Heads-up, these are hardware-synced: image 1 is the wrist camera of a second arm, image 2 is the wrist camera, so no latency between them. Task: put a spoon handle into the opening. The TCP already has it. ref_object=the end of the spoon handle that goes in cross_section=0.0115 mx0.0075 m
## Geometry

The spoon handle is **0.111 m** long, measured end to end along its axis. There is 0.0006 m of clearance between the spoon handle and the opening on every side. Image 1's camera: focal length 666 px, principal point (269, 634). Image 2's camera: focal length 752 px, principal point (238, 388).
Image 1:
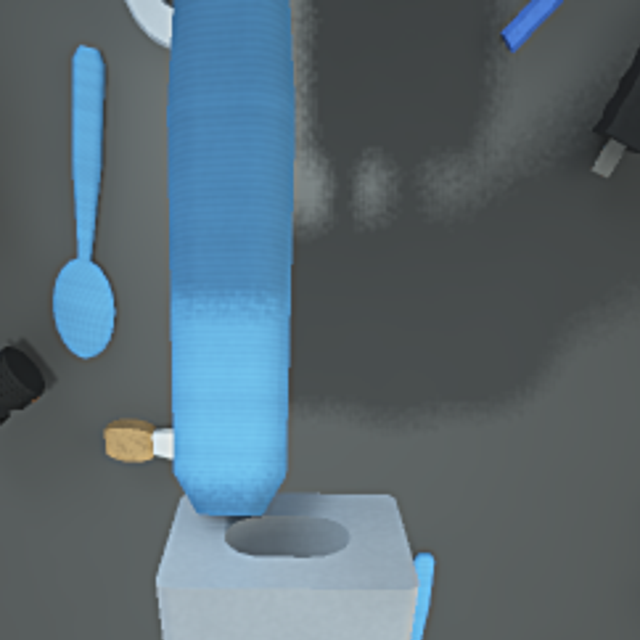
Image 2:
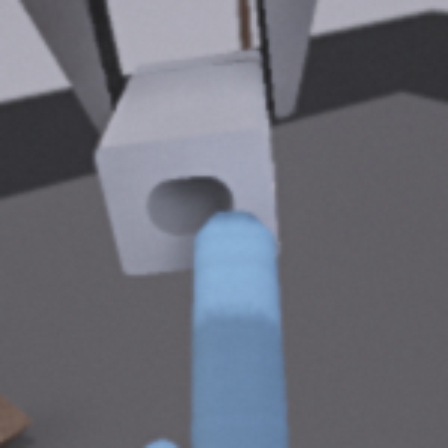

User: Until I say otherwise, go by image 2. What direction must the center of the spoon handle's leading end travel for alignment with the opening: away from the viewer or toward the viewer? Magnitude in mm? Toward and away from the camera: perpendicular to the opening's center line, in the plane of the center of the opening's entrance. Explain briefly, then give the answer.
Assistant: Image 2: leading end at (234, 222), opening at (190, 206)
Image 1: leading end at (229, 513), opening at (287, 535)
Let g be the gap along the axis, d the offset away from image 2's camera, and s the offset to the right in image 2
s ≈ 6.5 mm
In image 2 it looks 1.2 mm out along the axis: 0.4 g + 0.91 d - 0.07 s = 1.2
In image 1 it looks 2.2 mm out along the axis: 0.88 g + 0.46 d + 0.11 s = 2.2
Solving: g = 1.0 mm, d = 1.4 mm
Answer: 1.4 mm toward
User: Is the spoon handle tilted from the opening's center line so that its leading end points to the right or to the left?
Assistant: Left
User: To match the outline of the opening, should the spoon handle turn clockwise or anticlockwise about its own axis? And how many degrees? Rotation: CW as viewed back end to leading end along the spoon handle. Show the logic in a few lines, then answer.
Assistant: Across its leading end, its midline runs from (210, 222) to (258, 222)
Matched to the opening, that would run from (210, 225) to (258, 220)
So it's rolled about 8° clockwise
Answer: 8° anticlockwise
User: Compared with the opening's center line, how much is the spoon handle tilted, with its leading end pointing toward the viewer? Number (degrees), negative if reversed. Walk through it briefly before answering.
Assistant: Leading end at (234, 222)
30 mm back along its center line: (239, 400)
If it were straight, that would be at (230, 335)
The difference has a component of 73.6 px away from the viewer
At about 6.93 px/mm, that's 73.6 / 6.93 = 10.6 mm
Its back end leans asin(10.6 / 30) = 21° that way, so its leading end points toward the viewer
Answer: 21
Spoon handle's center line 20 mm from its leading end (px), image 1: (230, 302)
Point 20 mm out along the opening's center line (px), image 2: (180, 272)
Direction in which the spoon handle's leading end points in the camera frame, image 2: [-0.02, -0.85, 0.53]
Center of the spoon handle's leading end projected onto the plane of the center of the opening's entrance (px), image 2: (234, 219)
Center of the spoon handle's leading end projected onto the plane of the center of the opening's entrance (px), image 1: (230, 522)
